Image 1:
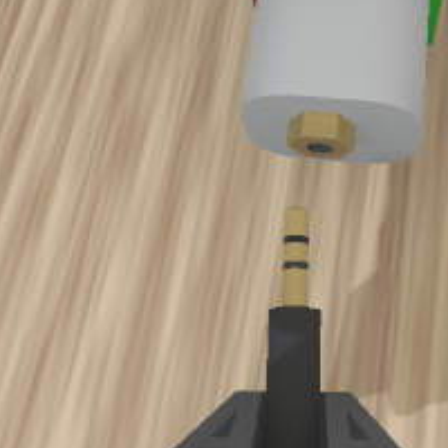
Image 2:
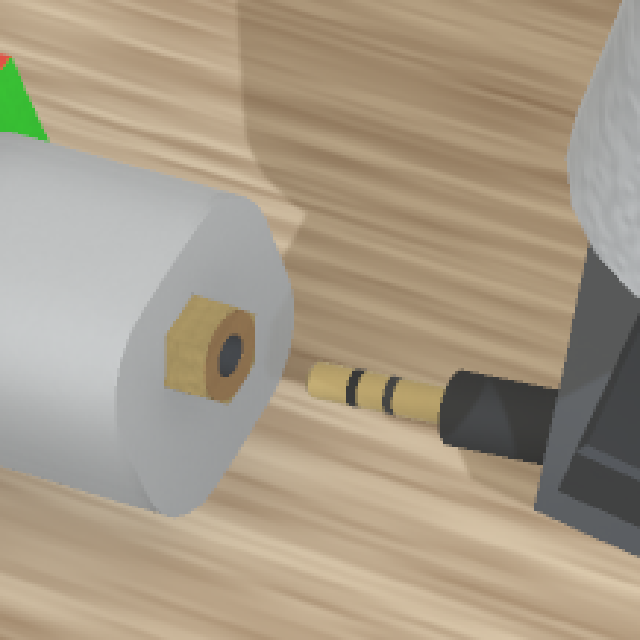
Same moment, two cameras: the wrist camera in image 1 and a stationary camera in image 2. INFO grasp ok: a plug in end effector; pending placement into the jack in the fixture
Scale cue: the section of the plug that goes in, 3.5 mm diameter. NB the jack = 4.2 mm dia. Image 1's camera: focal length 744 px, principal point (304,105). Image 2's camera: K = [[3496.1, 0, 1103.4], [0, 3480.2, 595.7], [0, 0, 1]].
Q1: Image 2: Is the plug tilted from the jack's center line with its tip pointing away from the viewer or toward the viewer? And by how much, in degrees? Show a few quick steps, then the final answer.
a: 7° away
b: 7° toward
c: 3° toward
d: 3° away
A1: If it were straight, the plug would be seen about 64° from end-on
It's seen about 67° from end-on
Its tail end leans 67 - 64 = 3° away from the viewer, so its tip points toward the viewer
Answer: c
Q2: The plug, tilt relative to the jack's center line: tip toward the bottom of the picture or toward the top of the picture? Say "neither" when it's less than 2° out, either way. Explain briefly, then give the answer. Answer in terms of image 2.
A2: Tip at (311,379)
20 mm back along its center line: (516,420)
If it were straight, that would be at (508,435)
The difference has a component of 17.0 px toward the top of the picture
At about 11.06 px/mm, that's 17.0 / 11.06 = 1.5 mm
Its tail end leans asin(1.5 / 20) = 4° that way, so its tip points toward the bottom of the picture
Answer: Down
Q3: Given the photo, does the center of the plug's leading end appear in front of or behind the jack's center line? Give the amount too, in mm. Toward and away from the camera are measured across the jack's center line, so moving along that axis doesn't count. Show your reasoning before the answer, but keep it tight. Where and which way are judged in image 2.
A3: Image 2: tip at (311,379), jack at (230,355)
Image 1: tip at (296,208), jack at (319,148)
Let g be the gap along the axis, d the offset away from image 2's camera, and s the offset downward in image 2
s ≈ 0.0 mm
In image 2 it looks 7.5 mm out along the axis: 0.89 g + 0.46 d = 7.5
In image 1 it looks -2.4 mm across the axis (right is positive): 0.58 d - 0.82 s = -2.4
Solving: g = 10.6 mm, d = -4.1 mm
Answer: In front, 4.1 mm
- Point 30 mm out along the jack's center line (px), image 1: (298,355)
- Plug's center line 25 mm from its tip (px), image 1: (293,398)
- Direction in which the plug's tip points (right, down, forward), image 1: [0.01, -0.92, 0.39]
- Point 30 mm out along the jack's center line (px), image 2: (519,438)
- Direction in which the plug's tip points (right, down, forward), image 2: [-0.96, -0.20, 0.18]
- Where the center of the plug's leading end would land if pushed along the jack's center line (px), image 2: (209,349)
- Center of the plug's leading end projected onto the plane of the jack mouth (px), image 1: (304,138)
